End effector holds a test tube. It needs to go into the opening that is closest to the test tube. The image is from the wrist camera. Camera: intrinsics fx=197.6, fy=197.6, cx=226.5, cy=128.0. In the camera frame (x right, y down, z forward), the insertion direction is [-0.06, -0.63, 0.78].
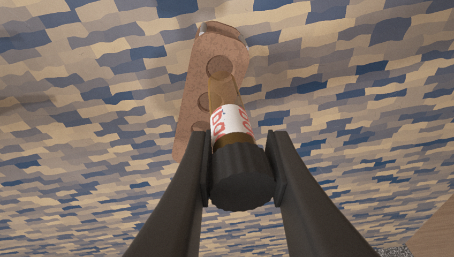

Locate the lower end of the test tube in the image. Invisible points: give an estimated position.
[221, 83]
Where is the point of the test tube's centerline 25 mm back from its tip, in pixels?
[225, 102]
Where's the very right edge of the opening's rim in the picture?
[233, 68]
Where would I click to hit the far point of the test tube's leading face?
[222, 94]
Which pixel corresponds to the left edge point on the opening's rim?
[207, 70]
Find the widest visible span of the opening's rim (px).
26
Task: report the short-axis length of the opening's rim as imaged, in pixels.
25
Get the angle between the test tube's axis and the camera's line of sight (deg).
26
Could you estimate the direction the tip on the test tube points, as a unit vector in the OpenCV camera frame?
[-0.11, -0.62, 0.78]
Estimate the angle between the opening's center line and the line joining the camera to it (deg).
22
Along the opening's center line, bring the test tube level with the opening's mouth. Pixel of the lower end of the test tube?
[220, 69]
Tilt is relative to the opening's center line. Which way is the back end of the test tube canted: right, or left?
It's canted right.
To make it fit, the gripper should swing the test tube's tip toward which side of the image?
Right
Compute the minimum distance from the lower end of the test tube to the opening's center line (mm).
0.0
